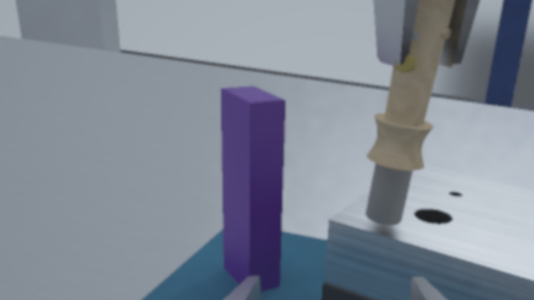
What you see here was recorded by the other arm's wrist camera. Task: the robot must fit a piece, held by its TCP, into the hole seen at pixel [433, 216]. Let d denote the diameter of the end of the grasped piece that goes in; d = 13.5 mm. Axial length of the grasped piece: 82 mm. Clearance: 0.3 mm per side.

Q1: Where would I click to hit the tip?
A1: (383, 218)
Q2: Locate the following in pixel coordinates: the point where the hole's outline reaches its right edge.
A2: (451, 218)
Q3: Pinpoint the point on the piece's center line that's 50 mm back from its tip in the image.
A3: (412, 79)
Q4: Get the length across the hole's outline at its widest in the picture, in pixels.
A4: 37 px
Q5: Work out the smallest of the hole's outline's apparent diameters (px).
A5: 14 px
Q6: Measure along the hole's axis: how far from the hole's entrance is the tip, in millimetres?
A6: 3 mm
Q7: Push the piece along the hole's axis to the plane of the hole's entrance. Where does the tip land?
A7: (382, 225)
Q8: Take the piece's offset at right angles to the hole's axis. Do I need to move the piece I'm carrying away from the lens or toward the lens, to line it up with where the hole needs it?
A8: I need to move it away from the lens.
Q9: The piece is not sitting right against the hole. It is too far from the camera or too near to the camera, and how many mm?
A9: Too near to the camera, by 15 mm.
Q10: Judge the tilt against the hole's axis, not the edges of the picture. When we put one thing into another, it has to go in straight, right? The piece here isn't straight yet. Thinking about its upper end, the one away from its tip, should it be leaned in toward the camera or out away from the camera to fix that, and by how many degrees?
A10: In toward the camera, 3.1 degrees.
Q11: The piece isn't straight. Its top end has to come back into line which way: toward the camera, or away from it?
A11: toward
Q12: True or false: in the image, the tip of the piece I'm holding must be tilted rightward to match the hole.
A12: True
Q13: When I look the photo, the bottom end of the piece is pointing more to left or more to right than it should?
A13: left
